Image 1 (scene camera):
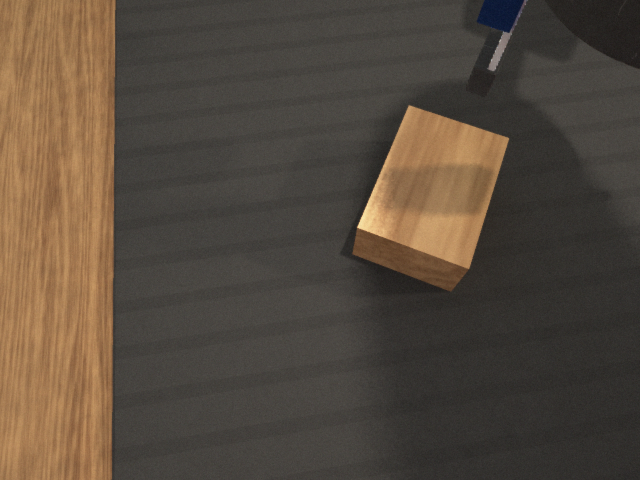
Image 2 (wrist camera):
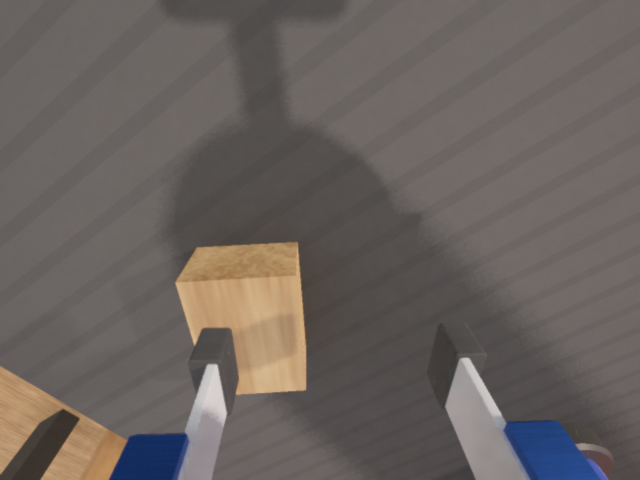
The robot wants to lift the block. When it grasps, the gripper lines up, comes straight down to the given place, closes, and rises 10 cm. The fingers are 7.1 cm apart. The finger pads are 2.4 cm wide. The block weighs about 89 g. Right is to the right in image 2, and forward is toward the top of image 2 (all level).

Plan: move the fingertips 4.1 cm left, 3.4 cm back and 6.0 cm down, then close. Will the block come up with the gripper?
Yes.
